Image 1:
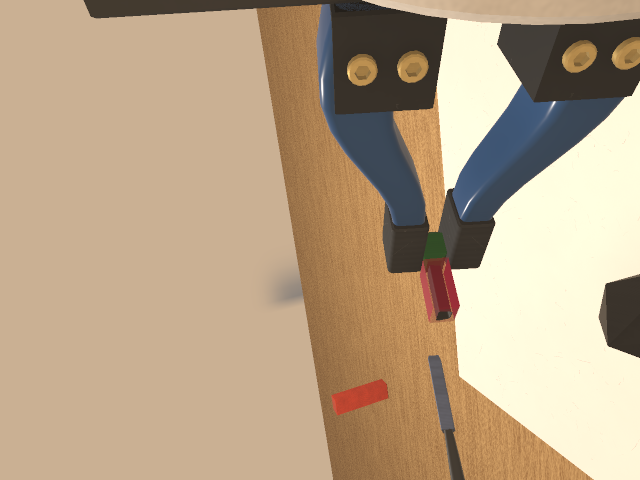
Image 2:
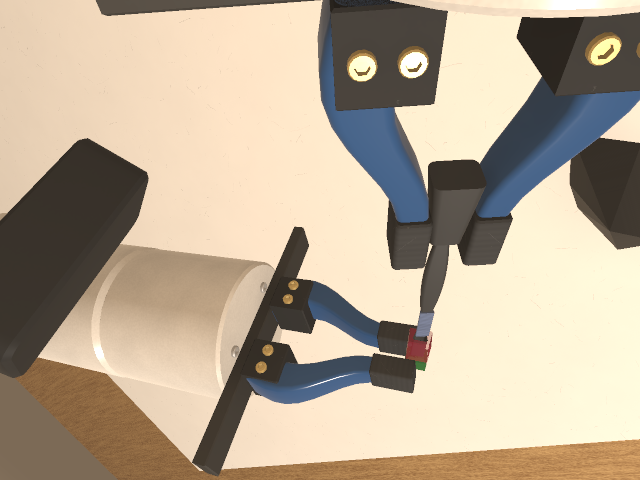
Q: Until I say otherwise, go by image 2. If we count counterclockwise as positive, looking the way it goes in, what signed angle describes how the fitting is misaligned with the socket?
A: 14°

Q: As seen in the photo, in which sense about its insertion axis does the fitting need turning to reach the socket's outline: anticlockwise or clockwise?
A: clockwise

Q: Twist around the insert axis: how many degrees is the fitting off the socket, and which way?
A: 14°, counterclockwise

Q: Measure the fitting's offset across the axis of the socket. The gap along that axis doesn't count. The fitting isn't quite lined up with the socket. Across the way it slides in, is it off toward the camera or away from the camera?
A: toward

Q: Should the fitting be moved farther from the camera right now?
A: Yes
